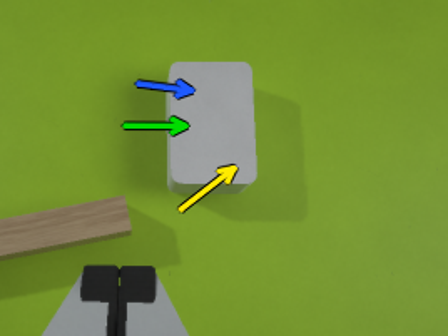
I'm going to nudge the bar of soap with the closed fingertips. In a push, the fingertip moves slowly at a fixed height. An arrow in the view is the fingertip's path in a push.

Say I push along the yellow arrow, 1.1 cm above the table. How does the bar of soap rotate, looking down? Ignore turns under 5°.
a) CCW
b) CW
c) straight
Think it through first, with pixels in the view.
The push goes from [181, 209] to [233, 168].
In the view, it goes mostly right.
The center of mass is at [208, 128].
The push's line passes below the center of mass.
Pushing right, below the center of mass, turns it counterclockwise.
Answer: a
